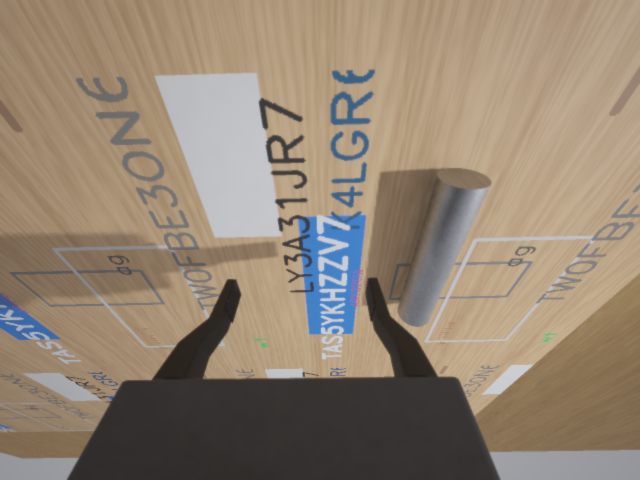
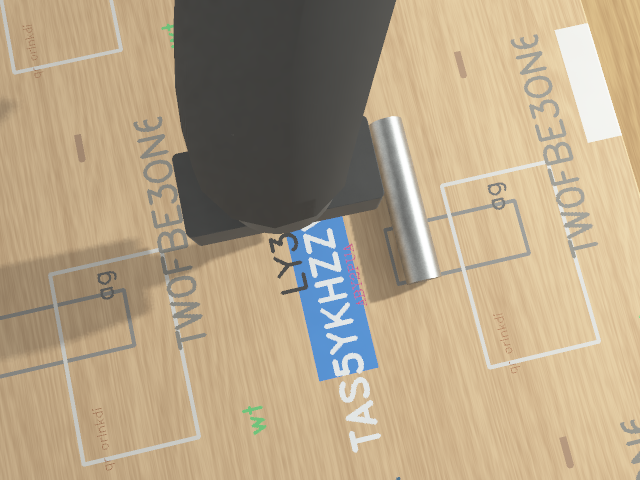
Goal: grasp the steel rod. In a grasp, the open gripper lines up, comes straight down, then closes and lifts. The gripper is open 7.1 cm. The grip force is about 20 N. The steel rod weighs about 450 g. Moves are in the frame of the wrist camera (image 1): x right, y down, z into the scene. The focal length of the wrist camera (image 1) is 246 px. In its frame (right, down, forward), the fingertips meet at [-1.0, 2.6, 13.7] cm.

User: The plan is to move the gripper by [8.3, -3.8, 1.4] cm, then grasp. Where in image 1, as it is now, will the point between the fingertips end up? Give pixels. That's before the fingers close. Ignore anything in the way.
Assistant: [439, 221]

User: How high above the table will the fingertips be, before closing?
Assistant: 0.6 cm

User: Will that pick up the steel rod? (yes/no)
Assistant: yes

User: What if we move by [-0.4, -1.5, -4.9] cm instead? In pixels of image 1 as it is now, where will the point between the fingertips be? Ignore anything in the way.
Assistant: [281, 271]

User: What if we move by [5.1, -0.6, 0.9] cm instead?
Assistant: [390, 273]

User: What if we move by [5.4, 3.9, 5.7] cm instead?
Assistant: [376, 321]

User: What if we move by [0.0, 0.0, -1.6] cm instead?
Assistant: [300, 292]
